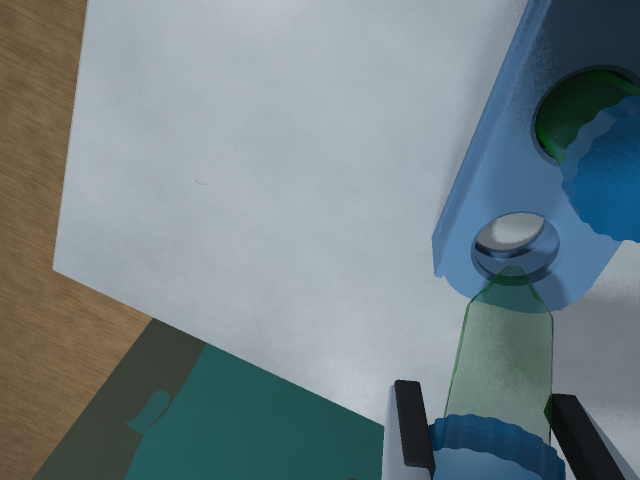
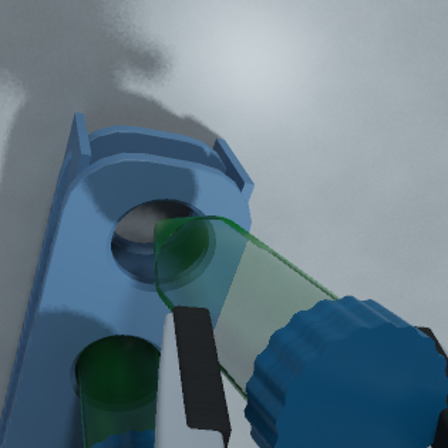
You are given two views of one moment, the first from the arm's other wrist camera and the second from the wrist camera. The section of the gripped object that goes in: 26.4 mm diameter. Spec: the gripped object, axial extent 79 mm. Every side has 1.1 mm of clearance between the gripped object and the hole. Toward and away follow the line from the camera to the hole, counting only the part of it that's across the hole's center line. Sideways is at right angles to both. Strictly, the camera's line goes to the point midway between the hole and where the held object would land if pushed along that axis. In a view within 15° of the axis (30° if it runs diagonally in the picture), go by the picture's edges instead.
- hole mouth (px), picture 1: (517, 250)
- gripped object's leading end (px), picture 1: (513, 271)
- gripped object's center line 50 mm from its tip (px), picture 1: (499, 386)
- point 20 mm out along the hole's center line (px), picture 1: (529, 283)
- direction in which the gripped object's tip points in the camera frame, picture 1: [0.39, -0.62, 0.69]
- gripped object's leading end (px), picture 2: (164, 229)
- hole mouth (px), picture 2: (161, 247)
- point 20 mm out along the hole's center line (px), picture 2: (175, 291)
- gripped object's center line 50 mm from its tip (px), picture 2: (264, 322)
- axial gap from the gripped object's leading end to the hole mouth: 2 mm
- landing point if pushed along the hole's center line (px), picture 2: (162, 225)
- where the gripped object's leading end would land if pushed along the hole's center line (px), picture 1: (512, 267)

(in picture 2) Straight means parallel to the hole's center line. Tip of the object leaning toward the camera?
No

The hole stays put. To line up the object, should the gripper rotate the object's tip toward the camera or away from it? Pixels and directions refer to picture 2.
Rotate the tip 5.1° toward the camera.

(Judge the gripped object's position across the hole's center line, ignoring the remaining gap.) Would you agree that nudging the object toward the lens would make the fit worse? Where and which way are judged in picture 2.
Yes

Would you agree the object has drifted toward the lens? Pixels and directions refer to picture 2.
Yes

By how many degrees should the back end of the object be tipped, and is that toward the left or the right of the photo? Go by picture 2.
15.0°, toward the left.

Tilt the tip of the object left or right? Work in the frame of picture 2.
Right

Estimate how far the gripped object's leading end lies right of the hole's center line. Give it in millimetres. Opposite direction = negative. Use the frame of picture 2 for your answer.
2

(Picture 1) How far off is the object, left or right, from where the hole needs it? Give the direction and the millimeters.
3 mm left

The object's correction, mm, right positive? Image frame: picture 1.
3 mm
